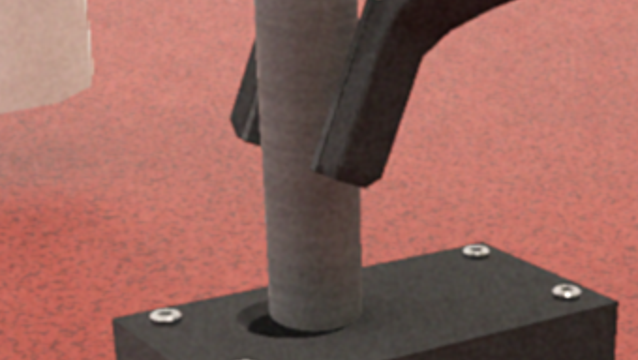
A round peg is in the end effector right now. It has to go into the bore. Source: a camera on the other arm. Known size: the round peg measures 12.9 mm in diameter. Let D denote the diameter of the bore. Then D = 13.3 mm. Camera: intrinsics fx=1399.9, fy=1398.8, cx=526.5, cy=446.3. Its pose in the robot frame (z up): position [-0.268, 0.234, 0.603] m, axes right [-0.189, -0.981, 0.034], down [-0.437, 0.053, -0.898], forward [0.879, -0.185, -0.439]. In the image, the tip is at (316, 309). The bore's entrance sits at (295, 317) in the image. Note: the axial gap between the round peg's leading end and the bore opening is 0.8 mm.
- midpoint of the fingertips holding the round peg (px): (299, 162)
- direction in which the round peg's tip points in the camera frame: [-0.05, 0.85, 0.53]
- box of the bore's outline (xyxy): [246, 300, 342, 334]
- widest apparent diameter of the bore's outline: 96 px
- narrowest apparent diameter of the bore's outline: 34 px
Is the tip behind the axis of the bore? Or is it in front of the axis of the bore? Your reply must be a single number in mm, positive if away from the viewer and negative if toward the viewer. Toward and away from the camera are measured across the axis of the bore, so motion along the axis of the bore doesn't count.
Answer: 1
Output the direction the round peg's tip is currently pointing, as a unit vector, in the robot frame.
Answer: [0.11, 0.00, -0.99]
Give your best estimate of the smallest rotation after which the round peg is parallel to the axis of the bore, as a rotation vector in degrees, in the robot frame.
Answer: [0, 6, 0]
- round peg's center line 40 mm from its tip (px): (307, 22)
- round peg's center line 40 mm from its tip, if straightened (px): (306, 14)
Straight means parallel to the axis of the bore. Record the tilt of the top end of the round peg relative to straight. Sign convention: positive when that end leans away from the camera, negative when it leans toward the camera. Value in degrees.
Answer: -6°
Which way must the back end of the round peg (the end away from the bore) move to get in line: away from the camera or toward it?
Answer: Away from the camera
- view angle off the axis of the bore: 69°
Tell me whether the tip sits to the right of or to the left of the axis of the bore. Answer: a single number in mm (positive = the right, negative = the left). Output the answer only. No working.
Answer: 3
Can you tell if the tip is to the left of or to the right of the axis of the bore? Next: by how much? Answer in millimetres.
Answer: right, 3 mm
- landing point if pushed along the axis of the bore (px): (316, 314)
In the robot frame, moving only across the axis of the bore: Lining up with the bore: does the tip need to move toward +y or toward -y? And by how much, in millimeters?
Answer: +y, 3 mm
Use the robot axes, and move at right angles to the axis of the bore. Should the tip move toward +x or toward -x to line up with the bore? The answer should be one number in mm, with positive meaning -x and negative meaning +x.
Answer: 1
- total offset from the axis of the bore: 3 mm
